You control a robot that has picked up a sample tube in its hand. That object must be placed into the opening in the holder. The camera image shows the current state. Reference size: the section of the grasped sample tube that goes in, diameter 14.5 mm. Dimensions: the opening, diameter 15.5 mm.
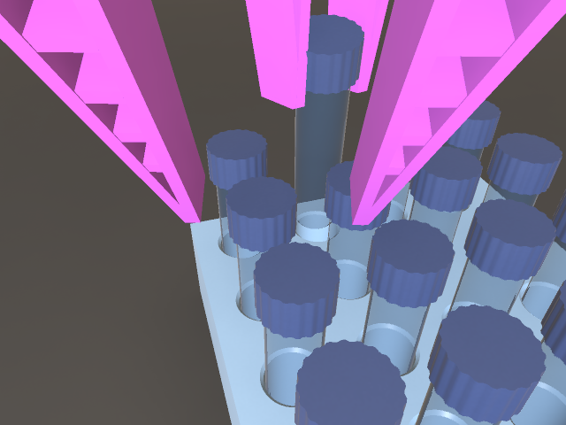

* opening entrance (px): [316, 225]
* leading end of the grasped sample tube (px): [314, 214]
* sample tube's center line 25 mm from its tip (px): [317, 164]
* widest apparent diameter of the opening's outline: 43 px
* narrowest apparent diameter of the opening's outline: 27 px
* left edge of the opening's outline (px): [295, 224]
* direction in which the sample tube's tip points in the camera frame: [0.01, 0.63, 0.78]
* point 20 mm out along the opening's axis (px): [319, 180]
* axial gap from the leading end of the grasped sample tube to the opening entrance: 5.7 mm
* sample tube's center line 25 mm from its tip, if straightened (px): [318, 153]
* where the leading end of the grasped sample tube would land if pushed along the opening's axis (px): [313, 226]

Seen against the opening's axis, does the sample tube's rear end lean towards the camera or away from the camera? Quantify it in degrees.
12.9 degrees towards
